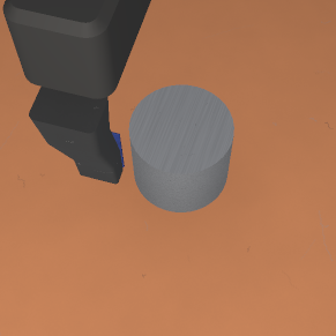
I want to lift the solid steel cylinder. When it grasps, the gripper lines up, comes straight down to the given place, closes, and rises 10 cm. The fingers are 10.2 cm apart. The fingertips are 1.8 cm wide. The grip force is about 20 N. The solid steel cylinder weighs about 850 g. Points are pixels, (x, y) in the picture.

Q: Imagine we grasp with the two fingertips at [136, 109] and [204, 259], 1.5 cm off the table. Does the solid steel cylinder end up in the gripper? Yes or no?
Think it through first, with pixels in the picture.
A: Way in: clear.
The fingers overlap it by 3.1 cm from their tips.
Width at the pads: 5.4 cm
Once gripped, the pads press on it about 5° from head-on.
Weight: about 850 g
Center of mass: [181, 150], 1.2 cm horizontally from the middle of where it's gripped
The pads can hold that.
Answer: Yes
